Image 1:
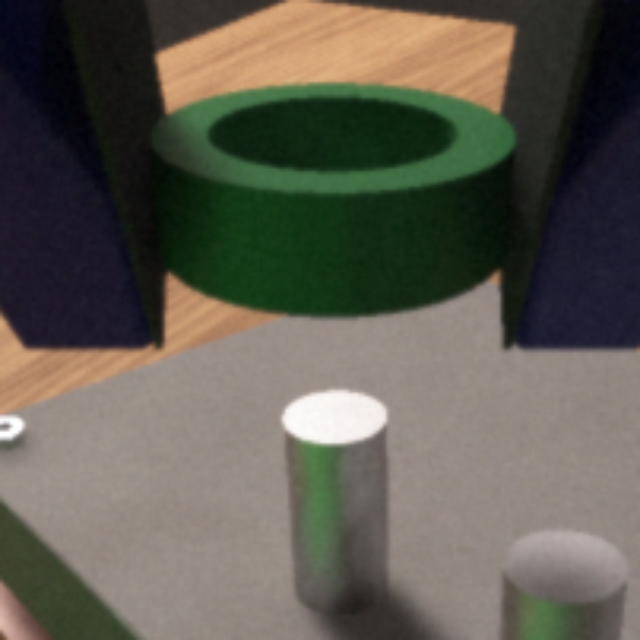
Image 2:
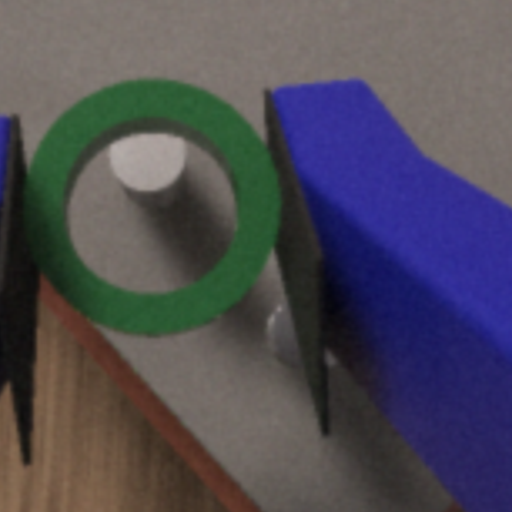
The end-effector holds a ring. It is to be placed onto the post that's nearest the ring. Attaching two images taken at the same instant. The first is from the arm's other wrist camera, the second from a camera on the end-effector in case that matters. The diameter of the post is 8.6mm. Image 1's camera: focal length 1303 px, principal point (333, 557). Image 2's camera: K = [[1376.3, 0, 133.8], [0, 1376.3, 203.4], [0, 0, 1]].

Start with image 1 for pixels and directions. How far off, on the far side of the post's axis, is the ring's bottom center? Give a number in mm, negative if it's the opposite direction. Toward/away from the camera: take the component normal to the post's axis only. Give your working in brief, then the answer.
Bottom at (333, 248), post at (335, 416)
Gap along the axis ≈ 18.6 mm
Pushed straight on, it lands at (340, 475)
Its miss has a component of 58.9 px closer to the camera
Scale that way ≈ 6.45 px/mm
Offset = 58.9 / 6.45 = 9.1 mm
Answer: -9.1
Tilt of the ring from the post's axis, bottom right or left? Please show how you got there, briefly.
Bottom at (333, 248)
10 mm back along its center line: (333, 100)
If it were straight, that would be at (328, 101)
The difference has a component of 5.0 px right
At about 15.44 px/mm, that's 5.0 / 15.44 = 0.3 mm
Its rear end leans asin(0.3 / 10) = 2° that way, so its bottom points left
Answer: left
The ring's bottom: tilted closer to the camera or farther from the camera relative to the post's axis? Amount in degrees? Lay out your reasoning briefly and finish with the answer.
Bottom at (333, 248)
10 mm back along its center line: (333, 100)
If it were straight, that would be at (328, 101)
The difference has a component of 1.1 px farther from the camera
At about 4.71 px/mm, that's 1.1 / 4.71 = 0.2 mm
Its rear end leans asin(0.2 / 10) = 1° that way, so its bottom points closer to the camera
Answer: closer, 1 deg
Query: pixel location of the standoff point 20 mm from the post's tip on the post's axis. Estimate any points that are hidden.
(326, 181)
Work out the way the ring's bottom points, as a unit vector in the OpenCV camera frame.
[0.00, 0.82, 0.57]
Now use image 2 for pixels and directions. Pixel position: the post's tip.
(147, 153)
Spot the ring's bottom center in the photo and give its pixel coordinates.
(152, 215)
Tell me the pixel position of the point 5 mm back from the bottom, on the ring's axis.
(151, 208)
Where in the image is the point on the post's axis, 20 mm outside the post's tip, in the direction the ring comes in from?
(138, 122)
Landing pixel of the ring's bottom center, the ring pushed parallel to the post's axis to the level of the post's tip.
(159, 233)
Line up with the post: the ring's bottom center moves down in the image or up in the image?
up
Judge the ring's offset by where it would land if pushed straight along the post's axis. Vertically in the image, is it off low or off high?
Low
